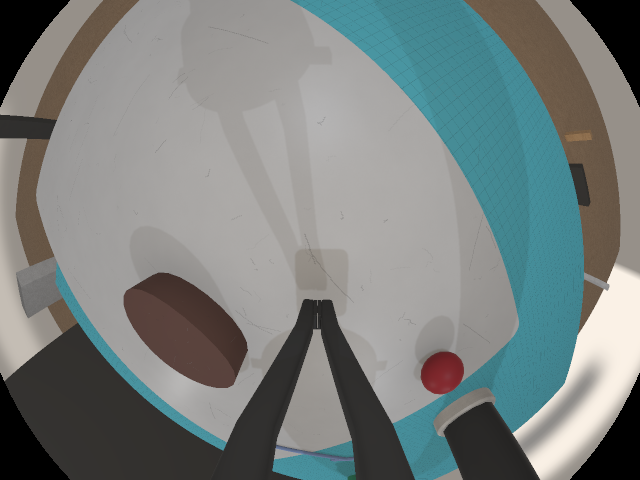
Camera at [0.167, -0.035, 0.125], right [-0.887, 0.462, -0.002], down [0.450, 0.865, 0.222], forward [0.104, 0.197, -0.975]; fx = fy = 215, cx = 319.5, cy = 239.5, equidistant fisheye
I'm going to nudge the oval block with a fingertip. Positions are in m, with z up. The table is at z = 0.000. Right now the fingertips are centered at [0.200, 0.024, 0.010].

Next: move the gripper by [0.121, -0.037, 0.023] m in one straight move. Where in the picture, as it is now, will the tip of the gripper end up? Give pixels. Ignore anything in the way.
[146, 333]

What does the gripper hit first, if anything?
The oval block
